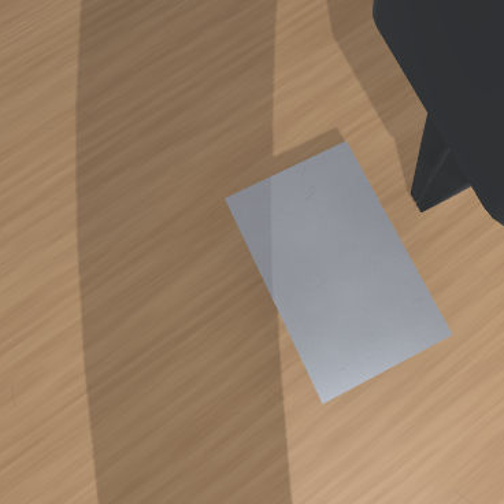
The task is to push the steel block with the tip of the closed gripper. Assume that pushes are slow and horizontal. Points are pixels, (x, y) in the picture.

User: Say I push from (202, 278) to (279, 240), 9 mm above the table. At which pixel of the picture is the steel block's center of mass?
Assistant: (335, 270)

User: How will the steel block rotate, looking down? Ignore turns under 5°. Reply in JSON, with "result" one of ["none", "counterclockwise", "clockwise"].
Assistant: {"result": "clockwise"}
